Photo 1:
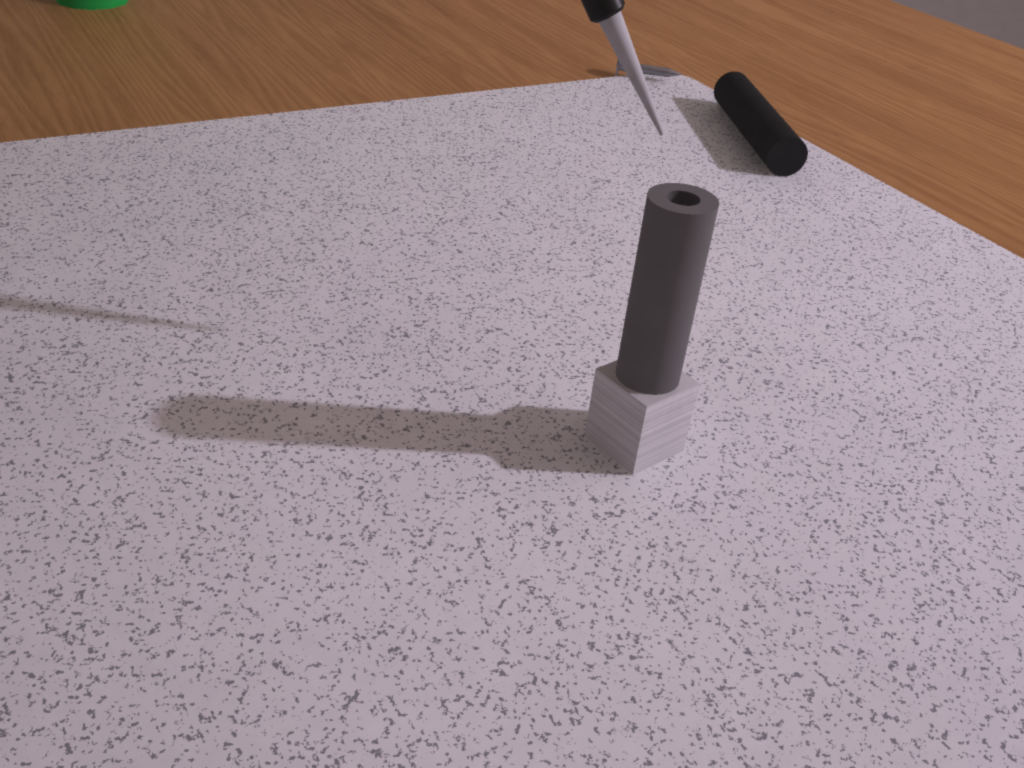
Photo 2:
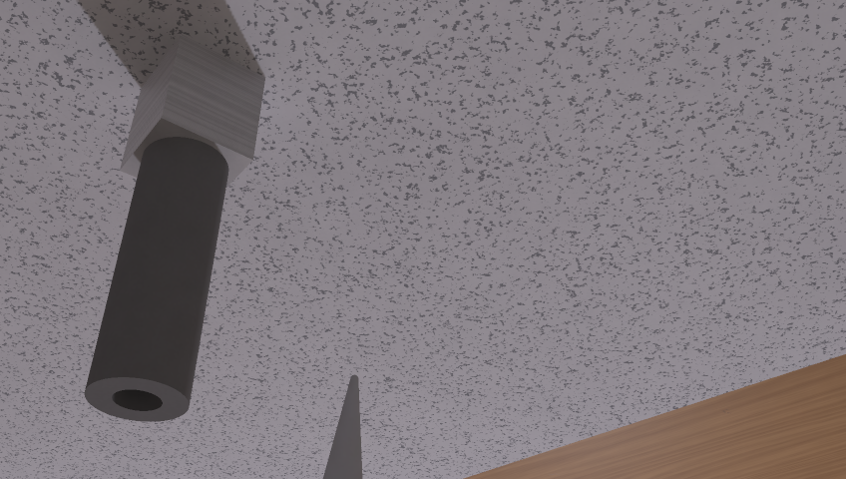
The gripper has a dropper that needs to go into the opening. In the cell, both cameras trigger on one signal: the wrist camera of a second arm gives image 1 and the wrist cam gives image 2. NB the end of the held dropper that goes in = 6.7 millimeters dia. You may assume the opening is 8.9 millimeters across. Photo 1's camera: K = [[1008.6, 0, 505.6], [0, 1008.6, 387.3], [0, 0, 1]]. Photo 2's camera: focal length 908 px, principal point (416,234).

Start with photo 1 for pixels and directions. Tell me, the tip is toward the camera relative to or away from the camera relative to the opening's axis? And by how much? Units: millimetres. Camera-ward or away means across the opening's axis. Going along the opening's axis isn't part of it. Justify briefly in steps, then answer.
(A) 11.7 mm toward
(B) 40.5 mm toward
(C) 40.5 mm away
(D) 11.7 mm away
Photo 1: tip at (662,134), opening at (683,198)
Photo 2: tip at (354,378), opening at (137,400)
Let g be the gap along the axis, d the offset away from photo 1's camera, and s the offset to the right in photo 1
s ≈ -8.7 mm
In photo 1 it looks 16.6 mm out along the axis: 0.92 g + 0.4 d + 0.01 s = 16.6
In photo 2 it looks 34.4 mm across the axis (right is positive): 0.93 d + 0.37 s = 34.4
Solving: g = 0.6 mm, d = 40.5 mm
So: C
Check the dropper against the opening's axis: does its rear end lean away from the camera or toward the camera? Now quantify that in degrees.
3 deg away
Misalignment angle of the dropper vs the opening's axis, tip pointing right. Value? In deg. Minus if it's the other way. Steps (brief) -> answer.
Tip at (662,134)
30 mm back along its center line: (618,37)
If it were straight, that would be at (681,28)
The difference has a component of 60.5 px left
At about 3.66 px/mm, that's 60.5 / 3.66 = 16.5 mm
Its rear end leans asin(16.5 / 30) = 33° that way, so its tip points right
So: +33
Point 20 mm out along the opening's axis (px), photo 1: (698,122)
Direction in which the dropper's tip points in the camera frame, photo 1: [0.46, 0.80, 0.39]
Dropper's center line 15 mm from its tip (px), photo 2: (349,426)
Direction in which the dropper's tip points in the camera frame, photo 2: [-0.01, -0.35, 0.94]
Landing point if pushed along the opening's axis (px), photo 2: (354,375)
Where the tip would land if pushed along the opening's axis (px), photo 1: (662,136)
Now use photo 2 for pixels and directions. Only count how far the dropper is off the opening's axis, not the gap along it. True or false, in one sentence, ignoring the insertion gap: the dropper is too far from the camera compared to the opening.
False, it is not too far from the camera.
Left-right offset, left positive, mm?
-36.8 mm
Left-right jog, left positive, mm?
36.8 mm
